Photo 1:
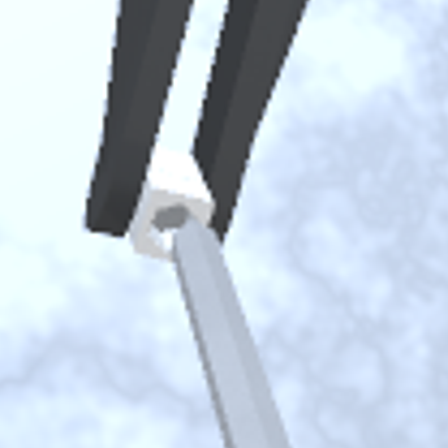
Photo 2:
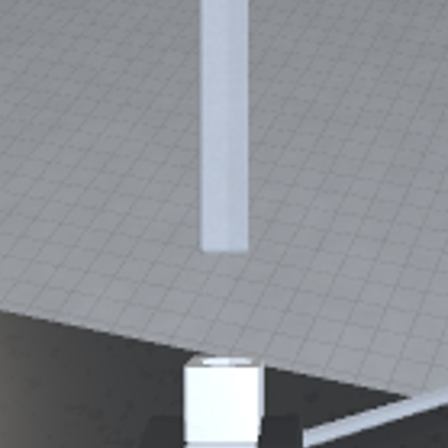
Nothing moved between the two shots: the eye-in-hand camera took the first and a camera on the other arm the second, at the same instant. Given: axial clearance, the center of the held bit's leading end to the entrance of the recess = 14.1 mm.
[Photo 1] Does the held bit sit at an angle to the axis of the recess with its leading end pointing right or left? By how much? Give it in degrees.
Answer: 1° right

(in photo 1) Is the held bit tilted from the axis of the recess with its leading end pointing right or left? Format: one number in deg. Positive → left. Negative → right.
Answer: -1

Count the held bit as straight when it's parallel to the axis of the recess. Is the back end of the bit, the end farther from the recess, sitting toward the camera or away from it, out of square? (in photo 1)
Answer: Away from it

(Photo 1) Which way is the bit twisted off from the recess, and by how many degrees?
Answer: Counterclockwise, 16°

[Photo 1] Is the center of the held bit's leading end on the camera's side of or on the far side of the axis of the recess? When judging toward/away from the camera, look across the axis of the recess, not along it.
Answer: camera's side

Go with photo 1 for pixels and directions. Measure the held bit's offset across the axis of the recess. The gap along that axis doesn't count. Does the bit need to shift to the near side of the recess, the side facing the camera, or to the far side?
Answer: far

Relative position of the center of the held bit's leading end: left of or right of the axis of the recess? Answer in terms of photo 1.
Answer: right

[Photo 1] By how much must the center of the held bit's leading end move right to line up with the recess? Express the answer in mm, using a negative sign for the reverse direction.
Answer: -1.7
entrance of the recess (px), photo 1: (174, 227)
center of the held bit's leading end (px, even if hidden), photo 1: (192, 241)
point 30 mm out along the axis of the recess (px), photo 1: (201, 303)
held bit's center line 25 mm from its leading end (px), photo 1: (216, 316)
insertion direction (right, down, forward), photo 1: [-0.28, -0.28, 0.92]
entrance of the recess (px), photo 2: (225, 361)
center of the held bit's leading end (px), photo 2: (223, 252)
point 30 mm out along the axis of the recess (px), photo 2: (224, 126)
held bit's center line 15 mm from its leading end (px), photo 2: (223, 133)
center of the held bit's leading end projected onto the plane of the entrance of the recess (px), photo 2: (223, 364)
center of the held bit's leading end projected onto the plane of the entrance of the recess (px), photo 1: (180, 209)

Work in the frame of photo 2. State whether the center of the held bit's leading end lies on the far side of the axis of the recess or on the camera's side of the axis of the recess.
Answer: camera's side

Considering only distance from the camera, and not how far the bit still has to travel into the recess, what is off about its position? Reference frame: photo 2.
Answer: It is too close to the camera
